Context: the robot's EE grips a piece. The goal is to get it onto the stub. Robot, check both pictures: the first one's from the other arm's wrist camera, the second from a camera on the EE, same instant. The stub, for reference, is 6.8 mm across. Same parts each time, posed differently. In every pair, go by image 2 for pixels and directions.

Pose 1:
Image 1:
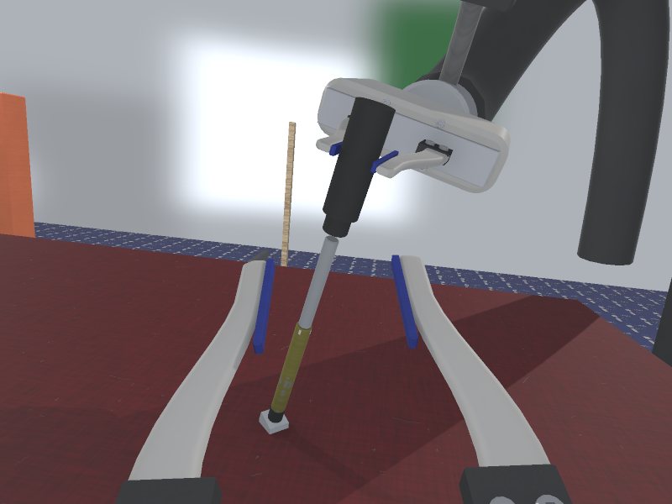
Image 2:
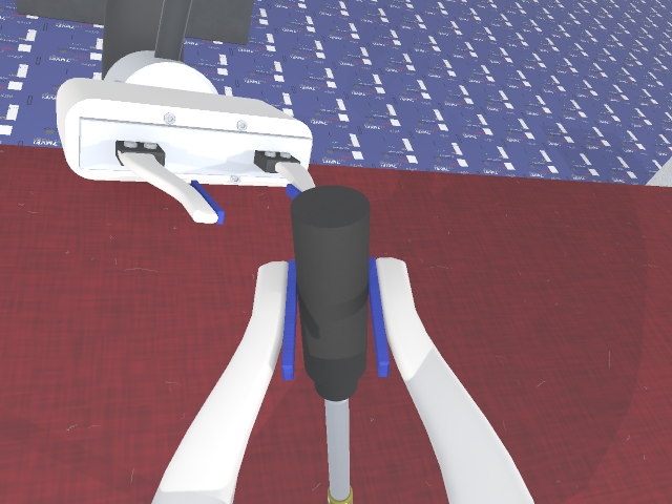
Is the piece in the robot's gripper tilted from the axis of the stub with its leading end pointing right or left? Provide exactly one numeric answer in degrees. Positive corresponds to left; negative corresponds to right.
0
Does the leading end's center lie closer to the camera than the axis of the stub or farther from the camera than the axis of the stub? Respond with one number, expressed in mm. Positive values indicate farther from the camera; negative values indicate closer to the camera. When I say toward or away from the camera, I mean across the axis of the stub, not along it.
0.0
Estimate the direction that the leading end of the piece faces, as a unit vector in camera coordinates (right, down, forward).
[0.02, 0.79, 0.61]

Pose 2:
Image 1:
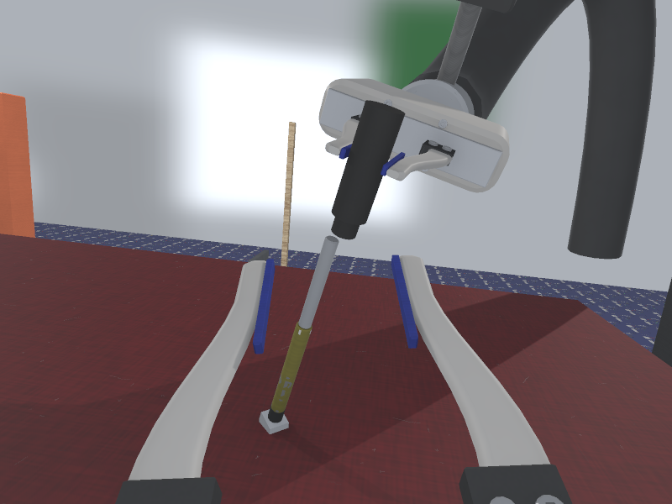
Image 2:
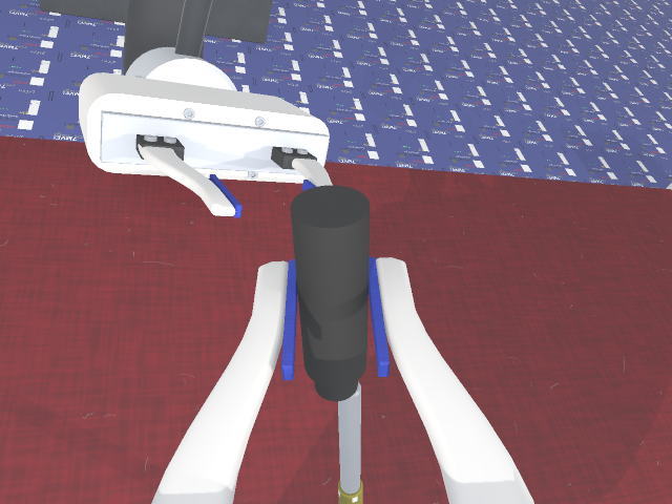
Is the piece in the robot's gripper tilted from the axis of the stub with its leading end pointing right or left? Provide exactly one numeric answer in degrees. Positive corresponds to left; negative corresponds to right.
0
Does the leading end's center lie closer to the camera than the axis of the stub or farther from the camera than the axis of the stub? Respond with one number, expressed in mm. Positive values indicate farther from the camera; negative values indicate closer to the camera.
-2.1
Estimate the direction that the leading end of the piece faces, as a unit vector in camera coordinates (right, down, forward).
[0.02, 0.79, 0.61]

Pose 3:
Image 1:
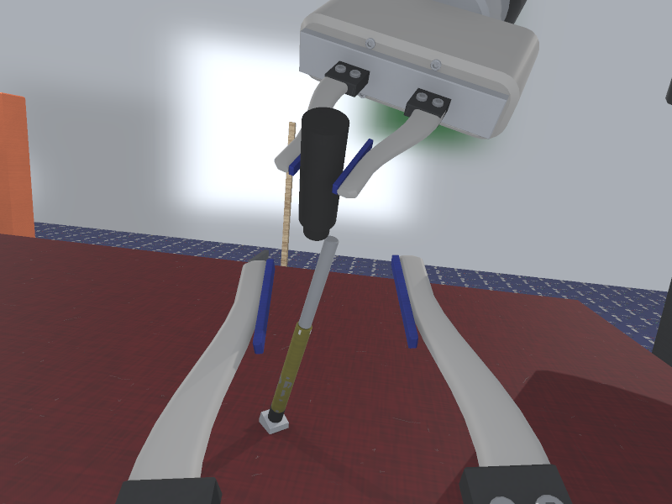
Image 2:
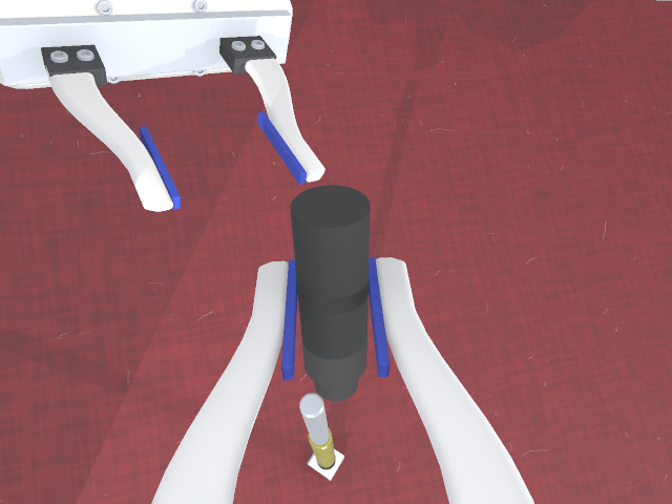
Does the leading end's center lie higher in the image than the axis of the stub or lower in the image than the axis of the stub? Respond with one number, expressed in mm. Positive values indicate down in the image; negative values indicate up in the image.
-5.1
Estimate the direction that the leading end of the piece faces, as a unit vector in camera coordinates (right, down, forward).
[0.02, 0.79, 0.61]

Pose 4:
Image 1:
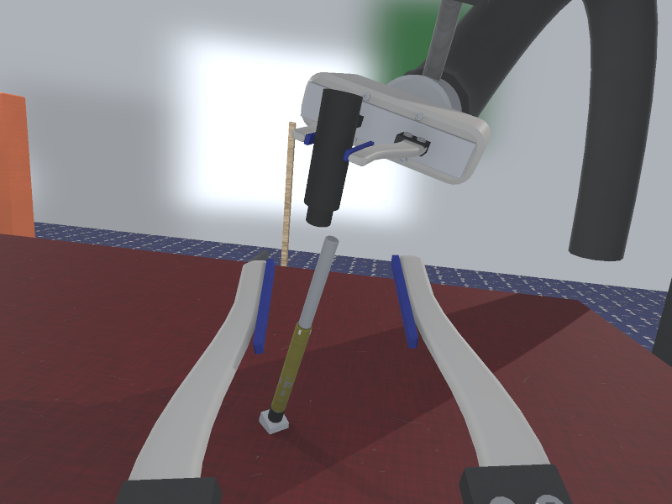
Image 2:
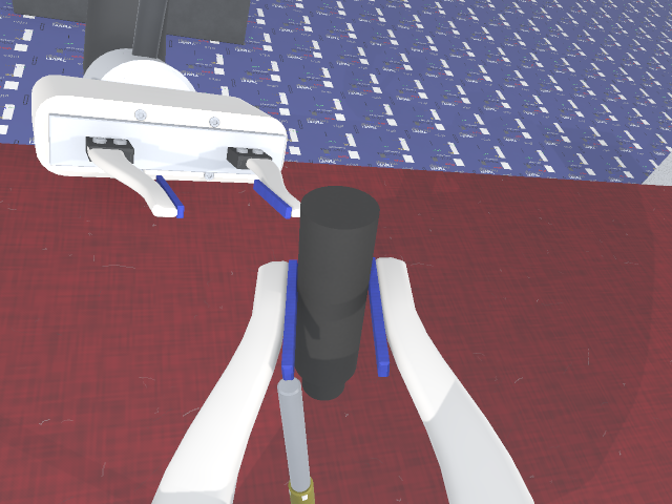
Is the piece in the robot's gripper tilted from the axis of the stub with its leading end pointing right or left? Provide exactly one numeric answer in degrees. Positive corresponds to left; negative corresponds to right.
6
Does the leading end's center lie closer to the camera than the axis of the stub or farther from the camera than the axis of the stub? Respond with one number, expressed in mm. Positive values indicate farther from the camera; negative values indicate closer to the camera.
-3.6
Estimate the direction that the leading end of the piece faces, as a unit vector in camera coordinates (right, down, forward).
[-0.08, 0.79, 0.61]

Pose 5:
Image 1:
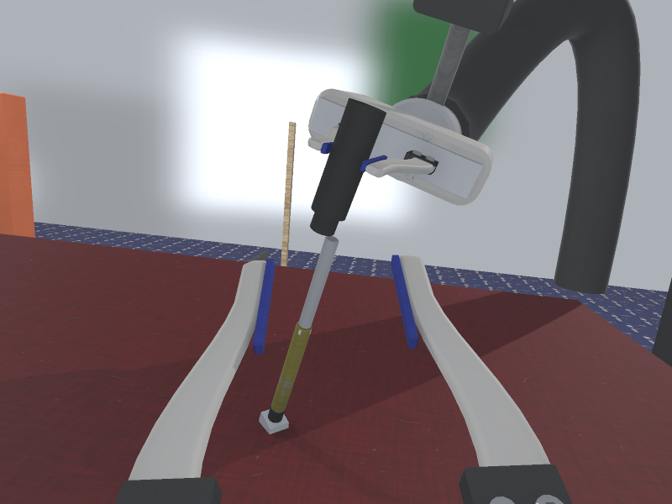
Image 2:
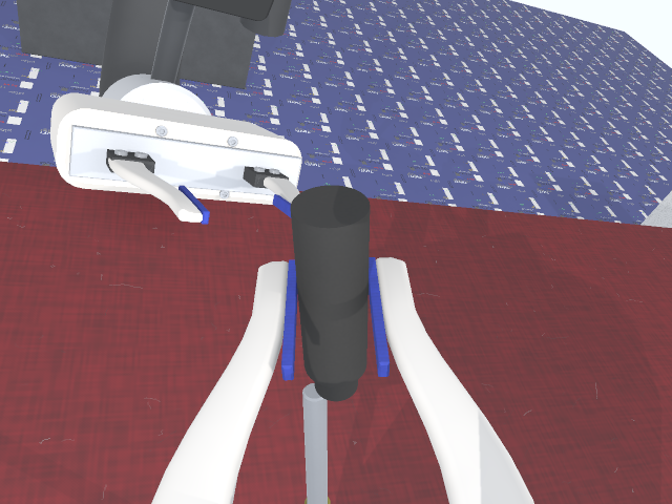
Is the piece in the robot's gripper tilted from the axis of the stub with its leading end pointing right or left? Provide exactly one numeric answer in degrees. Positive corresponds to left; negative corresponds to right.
-2
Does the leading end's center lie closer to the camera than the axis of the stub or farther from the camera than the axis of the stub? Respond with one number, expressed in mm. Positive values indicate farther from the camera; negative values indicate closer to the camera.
0.4
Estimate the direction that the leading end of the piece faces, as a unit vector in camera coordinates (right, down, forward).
[0.02, 0.79, 0.61]

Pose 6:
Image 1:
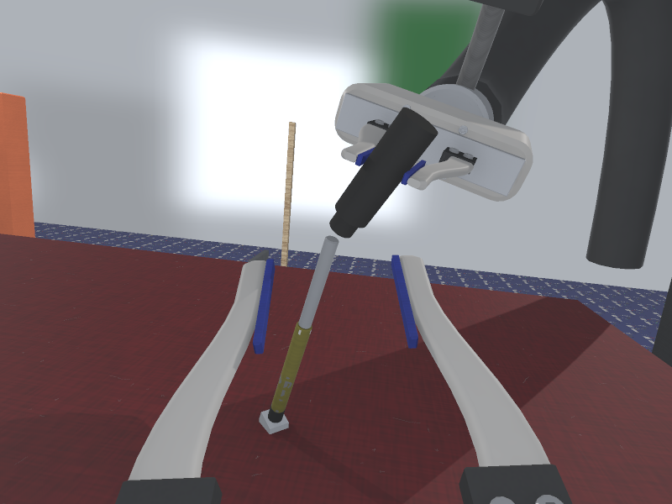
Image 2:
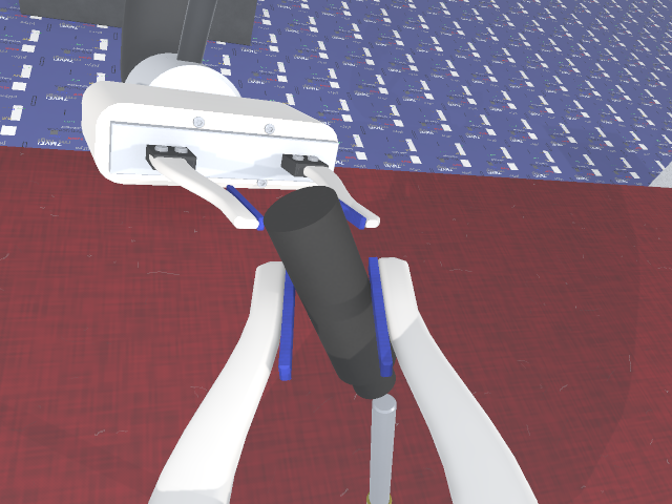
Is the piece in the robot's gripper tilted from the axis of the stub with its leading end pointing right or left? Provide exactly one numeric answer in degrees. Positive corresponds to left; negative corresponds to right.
-17
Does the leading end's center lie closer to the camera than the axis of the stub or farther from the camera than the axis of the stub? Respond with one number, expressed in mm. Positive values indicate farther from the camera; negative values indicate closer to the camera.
1.2
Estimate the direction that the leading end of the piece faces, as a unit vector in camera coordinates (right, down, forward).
[0.31, 0.77, 0.56]
